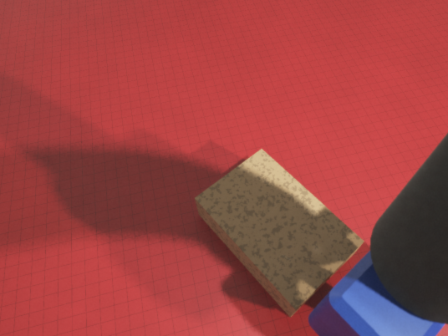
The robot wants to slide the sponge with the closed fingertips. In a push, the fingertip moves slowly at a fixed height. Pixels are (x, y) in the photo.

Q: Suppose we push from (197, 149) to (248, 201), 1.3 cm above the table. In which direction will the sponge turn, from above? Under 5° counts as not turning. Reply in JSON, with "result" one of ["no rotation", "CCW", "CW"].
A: {"result": "no rotation"}
